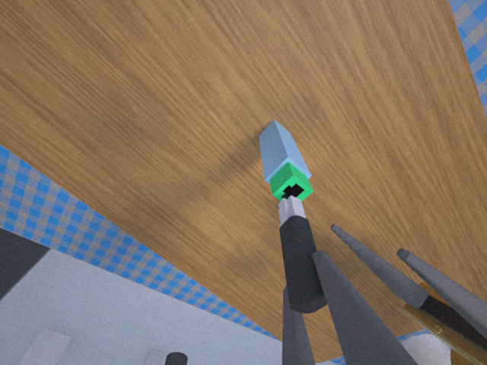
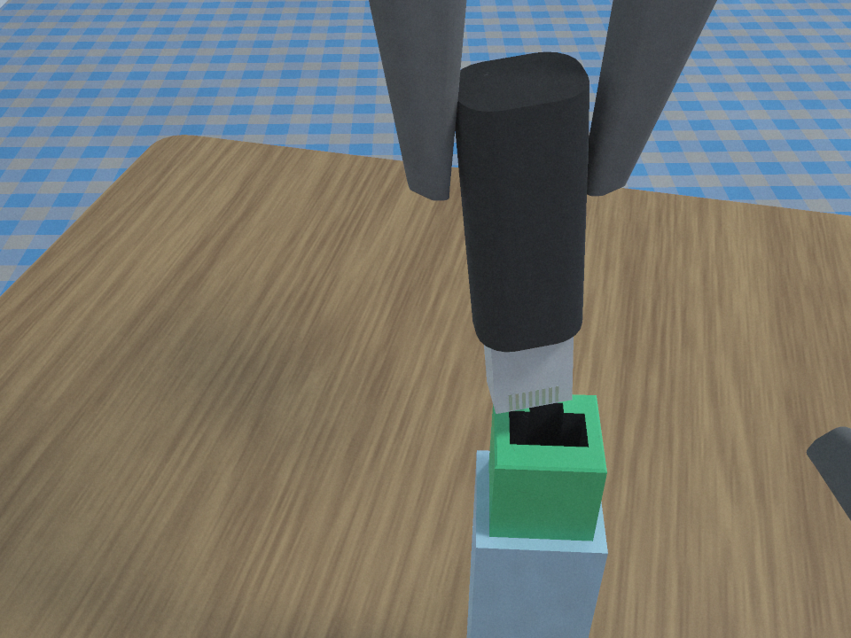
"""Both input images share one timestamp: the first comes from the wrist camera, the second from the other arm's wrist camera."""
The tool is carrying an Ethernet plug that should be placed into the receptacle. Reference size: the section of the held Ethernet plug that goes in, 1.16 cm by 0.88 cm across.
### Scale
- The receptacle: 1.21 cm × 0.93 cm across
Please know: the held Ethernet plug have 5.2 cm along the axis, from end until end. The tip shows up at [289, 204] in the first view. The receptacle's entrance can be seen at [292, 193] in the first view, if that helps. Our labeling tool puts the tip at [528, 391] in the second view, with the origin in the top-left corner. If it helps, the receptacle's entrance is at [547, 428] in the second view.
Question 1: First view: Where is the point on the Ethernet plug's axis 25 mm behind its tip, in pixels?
[297, 242]

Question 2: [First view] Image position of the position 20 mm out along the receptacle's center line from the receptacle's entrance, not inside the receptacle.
[299, 216]

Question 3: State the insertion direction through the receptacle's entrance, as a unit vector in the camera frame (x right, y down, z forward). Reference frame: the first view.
[0.01, -0.50, 0.87]

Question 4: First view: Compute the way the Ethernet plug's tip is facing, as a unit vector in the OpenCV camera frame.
[0.02, -0.59, 0.80]

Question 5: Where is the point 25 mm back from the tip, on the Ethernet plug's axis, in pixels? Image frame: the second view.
[525, 267]

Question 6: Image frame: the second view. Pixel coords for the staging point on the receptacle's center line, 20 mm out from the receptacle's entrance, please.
[560, 332]

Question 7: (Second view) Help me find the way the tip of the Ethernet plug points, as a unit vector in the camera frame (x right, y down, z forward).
[0.10, 0.71, 0.69]

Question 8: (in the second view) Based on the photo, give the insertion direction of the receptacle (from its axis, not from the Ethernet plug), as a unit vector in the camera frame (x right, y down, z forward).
[0.00, 0.76, 0.65]

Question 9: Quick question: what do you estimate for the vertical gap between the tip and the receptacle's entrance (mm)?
7.3 mm

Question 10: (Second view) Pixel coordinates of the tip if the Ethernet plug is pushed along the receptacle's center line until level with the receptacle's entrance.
[525, 424]

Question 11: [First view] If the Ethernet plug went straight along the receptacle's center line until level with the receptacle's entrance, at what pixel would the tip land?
[287, 196]

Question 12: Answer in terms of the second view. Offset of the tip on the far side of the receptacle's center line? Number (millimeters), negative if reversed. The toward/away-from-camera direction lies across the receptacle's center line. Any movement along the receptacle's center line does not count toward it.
+0.2

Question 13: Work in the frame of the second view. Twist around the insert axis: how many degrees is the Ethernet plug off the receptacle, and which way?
12°, counterclockwise

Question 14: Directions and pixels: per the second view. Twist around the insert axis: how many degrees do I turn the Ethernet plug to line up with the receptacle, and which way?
12°, clockwise

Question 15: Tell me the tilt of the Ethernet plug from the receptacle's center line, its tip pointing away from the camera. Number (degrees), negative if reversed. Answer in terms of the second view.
+5

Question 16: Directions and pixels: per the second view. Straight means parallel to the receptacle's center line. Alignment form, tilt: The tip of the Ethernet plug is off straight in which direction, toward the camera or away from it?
The tip is off straight by 5° away from the camera.

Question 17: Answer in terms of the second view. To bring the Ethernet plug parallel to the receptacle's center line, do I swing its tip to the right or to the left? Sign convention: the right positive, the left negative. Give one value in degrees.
-5

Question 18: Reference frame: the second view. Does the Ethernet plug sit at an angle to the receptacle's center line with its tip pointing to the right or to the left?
Right

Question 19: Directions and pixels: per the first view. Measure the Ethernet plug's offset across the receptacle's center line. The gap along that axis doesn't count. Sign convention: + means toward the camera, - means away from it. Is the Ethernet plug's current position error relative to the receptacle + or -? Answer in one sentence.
The error is -.
